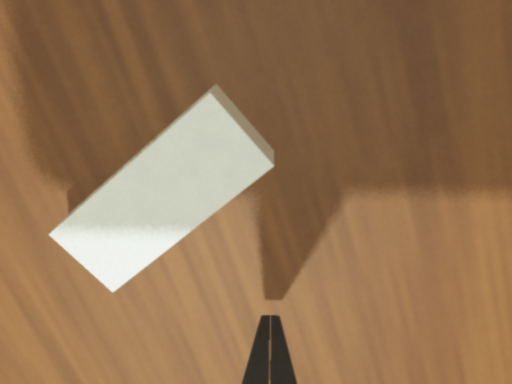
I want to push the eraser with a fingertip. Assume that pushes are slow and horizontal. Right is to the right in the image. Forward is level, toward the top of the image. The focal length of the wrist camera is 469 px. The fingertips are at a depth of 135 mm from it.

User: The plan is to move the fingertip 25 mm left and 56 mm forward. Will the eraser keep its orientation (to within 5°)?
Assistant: No

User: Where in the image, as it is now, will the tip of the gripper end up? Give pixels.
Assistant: (170, 129)

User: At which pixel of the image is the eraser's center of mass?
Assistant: (162, 192)
